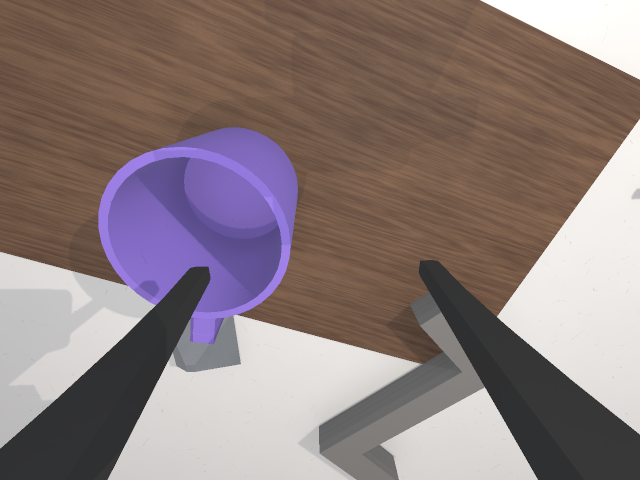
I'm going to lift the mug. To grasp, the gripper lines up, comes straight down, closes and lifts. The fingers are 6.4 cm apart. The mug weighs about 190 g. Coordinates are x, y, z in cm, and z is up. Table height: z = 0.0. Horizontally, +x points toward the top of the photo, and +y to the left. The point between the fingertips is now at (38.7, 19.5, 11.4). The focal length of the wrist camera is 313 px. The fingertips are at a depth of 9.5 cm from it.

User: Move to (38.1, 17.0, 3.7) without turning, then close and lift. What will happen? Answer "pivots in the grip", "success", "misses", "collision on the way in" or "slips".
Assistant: collision on the way in

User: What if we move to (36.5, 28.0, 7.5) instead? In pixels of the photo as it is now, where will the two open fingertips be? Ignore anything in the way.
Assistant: (48, 273) and (194, 268)

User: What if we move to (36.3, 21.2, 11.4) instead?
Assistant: (167, 334) and (359, 328)
